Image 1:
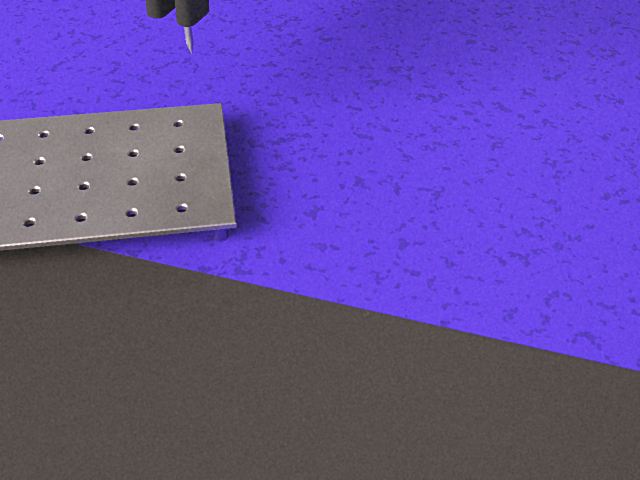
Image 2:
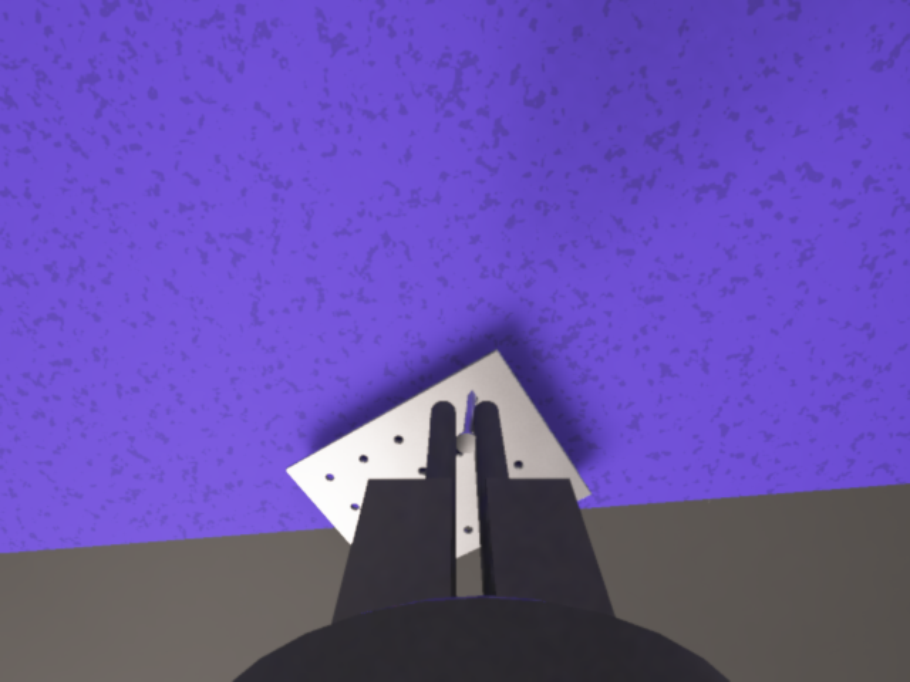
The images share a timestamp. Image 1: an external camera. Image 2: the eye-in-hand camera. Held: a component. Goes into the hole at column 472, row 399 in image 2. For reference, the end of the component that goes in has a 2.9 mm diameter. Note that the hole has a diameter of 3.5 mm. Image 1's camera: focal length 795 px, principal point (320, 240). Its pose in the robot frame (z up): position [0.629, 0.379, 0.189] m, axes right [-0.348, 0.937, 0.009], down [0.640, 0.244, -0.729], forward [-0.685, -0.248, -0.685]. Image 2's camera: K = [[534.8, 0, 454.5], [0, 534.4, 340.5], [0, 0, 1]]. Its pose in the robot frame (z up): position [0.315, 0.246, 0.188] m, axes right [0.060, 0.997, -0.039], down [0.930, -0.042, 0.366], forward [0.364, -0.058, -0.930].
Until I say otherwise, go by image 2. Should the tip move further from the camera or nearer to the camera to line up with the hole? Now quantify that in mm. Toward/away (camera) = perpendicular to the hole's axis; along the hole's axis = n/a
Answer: Further, 15 mm
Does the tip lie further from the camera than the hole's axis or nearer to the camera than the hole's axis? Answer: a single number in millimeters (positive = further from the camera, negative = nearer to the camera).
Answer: -15
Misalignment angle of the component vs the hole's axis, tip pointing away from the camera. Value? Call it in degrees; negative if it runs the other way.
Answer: 0
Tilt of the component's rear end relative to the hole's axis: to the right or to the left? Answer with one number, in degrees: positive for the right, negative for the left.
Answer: -2
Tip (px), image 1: (191, 53)
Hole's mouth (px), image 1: (177, 123)
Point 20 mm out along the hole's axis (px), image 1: (171, 78)
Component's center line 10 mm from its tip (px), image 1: (187, 29)
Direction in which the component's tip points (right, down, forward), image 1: [0.03, 0.74, 0.67]
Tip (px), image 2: (472, 390)
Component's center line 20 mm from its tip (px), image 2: (469, 421)
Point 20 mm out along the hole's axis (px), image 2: (472, 426)
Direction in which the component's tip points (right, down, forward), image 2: [0.08, -0.37, 0.93]
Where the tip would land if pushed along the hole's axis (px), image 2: (472, 361)
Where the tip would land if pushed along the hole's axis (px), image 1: (197, 103)
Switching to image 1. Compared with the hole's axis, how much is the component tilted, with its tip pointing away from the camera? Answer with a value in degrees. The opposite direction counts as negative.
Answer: -1
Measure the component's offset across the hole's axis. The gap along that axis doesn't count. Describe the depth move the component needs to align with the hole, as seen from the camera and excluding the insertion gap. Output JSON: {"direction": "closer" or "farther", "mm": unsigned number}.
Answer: {"direction": "closer", "mm": 13}
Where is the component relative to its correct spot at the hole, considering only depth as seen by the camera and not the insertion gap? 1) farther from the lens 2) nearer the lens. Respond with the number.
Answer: 1
